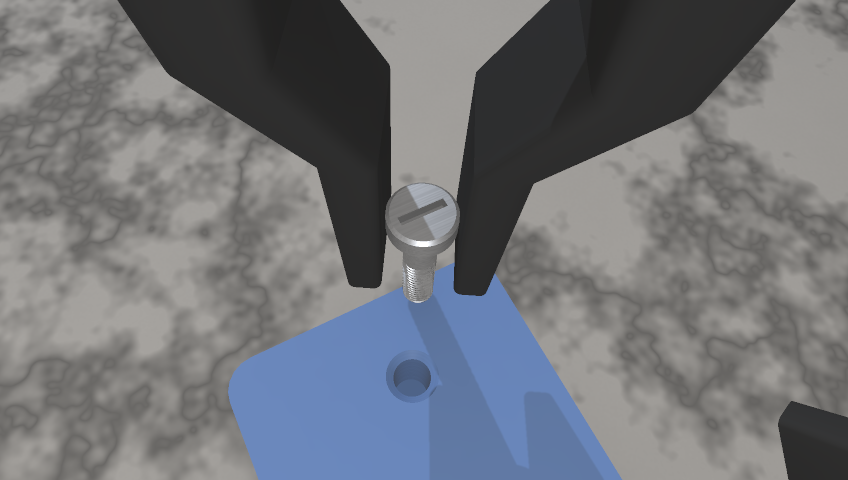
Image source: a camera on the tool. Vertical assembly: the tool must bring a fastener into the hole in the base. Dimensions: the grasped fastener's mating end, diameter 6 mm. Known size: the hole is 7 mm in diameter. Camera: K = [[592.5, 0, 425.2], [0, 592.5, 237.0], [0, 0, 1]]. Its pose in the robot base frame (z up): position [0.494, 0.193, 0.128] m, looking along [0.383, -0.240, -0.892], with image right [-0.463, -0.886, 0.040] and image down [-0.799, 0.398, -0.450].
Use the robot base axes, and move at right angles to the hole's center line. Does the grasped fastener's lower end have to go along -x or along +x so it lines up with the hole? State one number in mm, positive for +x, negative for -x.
-14.1
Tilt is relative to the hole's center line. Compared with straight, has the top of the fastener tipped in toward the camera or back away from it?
It has tipped 2 degrees back away from the camera.
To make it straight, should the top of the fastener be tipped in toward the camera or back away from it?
It should be tipped 2 degrees in toward the camera.
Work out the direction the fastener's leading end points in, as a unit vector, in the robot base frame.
[-0.03, 0.02, -1.00]
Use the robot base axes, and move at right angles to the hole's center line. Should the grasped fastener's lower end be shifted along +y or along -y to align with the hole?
+y
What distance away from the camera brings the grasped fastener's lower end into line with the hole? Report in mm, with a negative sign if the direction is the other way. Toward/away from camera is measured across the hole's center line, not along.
-16.4
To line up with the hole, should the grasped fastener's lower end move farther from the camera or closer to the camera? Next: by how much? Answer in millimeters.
16.4 mm closer
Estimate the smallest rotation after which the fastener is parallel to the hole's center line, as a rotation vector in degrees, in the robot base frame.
[-1, -2, 0]
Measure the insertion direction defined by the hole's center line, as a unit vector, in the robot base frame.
[0.00, 0.00, -1.00]
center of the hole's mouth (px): x=412, y=375
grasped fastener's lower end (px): x=417, y=289
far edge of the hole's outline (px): x=413, y=357
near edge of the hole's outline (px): x=410, y=394
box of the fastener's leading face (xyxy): [402, 275, 432, 303]
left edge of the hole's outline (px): x=393, y=374
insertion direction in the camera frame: [-0.04, 0.45, 0.89]
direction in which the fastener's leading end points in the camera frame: [-0.04, 0.48, 0.88]
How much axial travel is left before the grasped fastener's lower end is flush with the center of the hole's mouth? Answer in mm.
Can't tell exactly from nearly end-on: probably 0 to 10 mm. A look from the side would settle it.
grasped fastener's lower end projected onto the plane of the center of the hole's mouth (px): x=417, y=292
